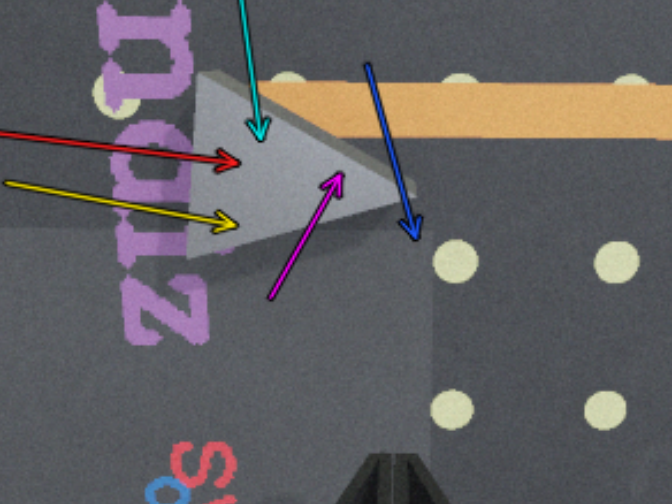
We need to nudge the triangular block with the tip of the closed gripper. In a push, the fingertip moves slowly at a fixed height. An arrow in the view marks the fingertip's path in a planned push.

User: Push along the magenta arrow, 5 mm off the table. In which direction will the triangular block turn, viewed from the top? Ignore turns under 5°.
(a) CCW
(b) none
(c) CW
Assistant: a

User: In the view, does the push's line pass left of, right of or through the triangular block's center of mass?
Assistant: Right of it

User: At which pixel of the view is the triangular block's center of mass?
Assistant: (274, 171)

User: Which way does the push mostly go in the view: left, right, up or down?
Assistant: up

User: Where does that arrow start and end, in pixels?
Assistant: From (270, 298) to (339, 175)
